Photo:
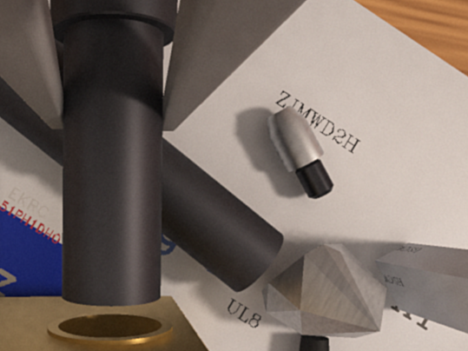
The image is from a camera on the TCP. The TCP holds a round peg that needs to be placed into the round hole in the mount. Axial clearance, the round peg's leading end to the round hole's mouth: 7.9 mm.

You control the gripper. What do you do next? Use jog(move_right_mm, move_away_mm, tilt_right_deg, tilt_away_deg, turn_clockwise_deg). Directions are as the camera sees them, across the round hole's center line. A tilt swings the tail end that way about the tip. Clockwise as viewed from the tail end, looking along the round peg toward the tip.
jog(-0.3, 0.2, 0, 1, 0)
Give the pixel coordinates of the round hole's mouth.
(110, 324)
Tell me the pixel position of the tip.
(111, 296)
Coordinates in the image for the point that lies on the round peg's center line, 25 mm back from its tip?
(112, 204)
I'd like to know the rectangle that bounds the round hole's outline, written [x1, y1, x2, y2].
[58, 314, 161, 337]
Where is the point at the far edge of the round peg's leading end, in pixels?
(111, 287)
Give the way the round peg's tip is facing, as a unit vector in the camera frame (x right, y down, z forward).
[-0.01, 1.00, 0.02]
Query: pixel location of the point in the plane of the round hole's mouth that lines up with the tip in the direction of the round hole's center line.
(111, 324)
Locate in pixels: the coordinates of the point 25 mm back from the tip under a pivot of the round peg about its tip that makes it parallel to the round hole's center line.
(111, 204)
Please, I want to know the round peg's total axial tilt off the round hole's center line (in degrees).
1
